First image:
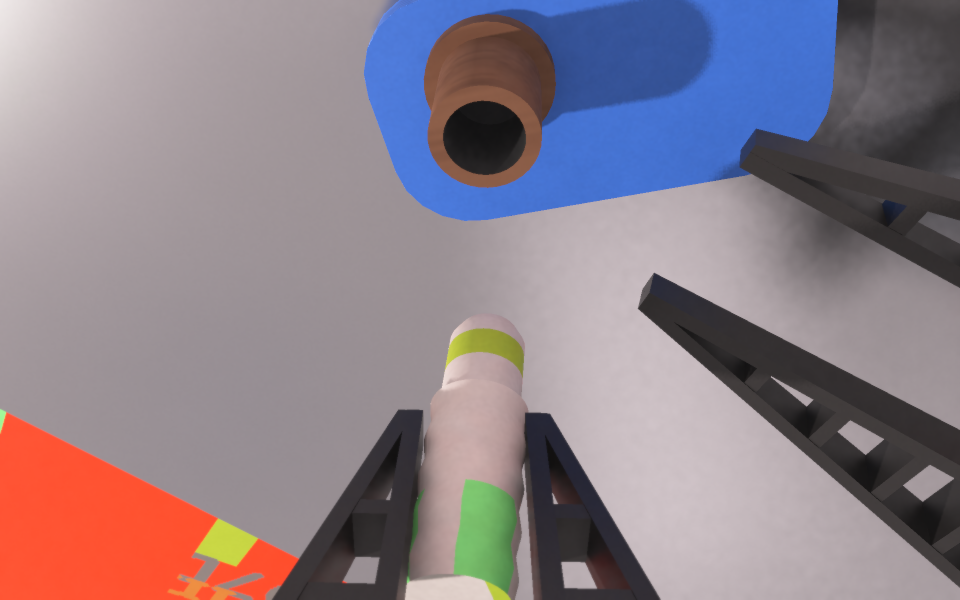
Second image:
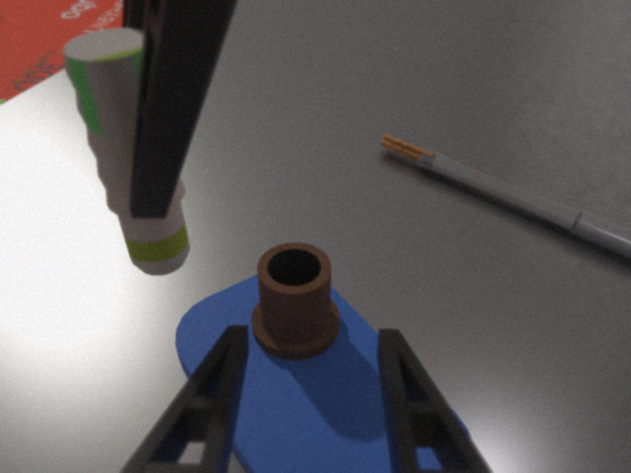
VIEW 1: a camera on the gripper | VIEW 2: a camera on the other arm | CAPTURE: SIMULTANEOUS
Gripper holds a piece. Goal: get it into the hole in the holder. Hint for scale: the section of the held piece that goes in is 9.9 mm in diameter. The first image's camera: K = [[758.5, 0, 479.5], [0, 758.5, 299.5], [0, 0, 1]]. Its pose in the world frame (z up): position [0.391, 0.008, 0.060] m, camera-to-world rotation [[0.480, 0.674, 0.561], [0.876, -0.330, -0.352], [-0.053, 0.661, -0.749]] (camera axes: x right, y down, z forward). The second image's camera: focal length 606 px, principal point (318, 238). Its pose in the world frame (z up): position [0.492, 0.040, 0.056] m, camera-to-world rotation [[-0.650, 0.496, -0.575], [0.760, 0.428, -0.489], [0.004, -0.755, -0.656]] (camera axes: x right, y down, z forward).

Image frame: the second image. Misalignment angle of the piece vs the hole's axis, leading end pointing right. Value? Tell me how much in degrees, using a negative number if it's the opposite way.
1
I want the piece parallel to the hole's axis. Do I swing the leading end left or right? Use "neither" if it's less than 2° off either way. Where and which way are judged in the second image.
neither
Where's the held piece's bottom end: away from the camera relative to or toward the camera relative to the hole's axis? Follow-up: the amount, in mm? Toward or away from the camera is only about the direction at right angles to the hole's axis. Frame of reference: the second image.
toward, 5.2 mm
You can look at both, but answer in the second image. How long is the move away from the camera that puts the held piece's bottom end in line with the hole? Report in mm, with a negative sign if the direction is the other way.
5.2
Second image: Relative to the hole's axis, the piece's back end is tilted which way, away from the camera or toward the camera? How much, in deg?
away, 2°
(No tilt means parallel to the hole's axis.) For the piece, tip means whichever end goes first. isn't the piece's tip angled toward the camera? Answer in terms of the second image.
yes
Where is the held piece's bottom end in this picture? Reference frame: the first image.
(488, 334)
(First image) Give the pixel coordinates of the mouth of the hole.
(484, 139)
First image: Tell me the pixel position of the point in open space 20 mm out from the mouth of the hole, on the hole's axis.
(475, 235)
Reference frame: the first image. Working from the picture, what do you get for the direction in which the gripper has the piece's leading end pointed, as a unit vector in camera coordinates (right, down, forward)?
[0.09, -0.67, 0.73]
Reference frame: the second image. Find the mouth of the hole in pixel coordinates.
(294, 266)
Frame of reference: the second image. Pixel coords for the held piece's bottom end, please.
(162, 260)
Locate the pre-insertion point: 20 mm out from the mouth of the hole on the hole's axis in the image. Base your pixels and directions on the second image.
(291, 181)
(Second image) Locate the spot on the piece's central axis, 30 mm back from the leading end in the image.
(120, 94)
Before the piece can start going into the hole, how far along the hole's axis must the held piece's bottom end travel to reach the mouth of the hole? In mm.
10.5 mm
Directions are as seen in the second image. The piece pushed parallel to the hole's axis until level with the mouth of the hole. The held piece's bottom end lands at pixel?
(171, 302)
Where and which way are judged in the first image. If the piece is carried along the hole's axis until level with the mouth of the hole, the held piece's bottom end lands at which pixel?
(491, 284)
